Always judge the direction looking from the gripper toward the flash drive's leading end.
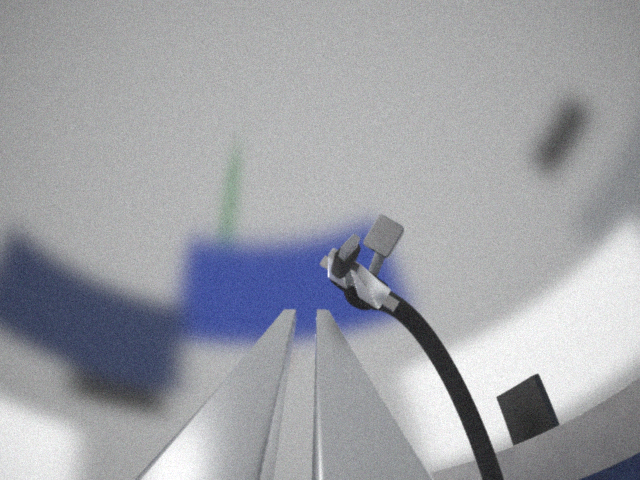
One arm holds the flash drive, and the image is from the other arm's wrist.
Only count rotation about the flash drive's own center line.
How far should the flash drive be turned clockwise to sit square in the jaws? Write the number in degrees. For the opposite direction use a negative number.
+5

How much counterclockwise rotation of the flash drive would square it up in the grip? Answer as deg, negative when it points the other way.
-5
